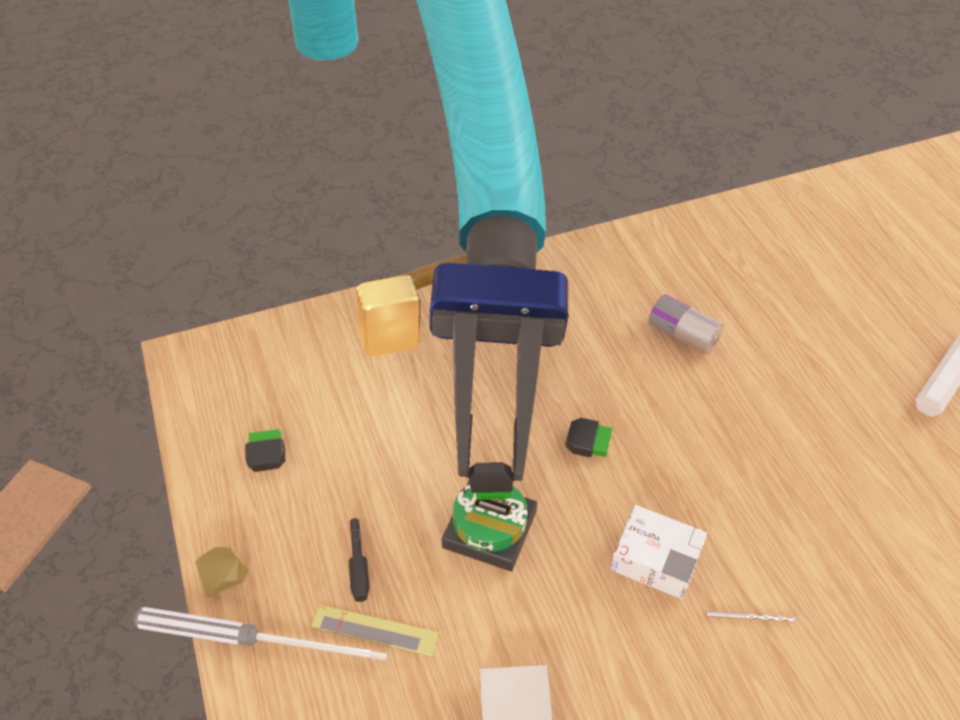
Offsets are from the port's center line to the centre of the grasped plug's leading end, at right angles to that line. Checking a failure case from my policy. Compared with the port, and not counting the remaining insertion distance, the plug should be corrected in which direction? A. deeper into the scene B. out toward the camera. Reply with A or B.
B
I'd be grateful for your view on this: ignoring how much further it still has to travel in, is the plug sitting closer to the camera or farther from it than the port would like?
farther
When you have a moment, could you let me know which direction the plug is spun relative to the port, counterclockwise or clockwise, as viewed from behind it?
Counterclockwise
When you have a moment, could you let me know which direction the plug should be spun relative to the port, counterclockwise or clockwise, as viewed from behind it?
Clockwise
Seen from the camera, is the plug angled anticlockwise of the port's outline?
Yes
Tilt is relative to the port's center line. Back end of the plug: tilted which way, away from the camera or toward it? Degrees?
Away from the camera, 2°
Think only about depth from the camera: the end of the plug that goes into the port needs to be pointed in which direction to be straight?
Away from the camera
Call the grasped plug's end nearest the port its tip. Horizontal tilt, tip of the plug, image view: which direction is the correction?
Left
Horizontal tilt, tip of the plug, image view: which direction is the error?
Right
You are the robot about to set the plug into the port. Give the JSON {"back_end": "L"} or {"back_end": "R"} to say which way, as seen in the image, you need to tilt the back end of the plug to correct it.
{"back_end": "R"}
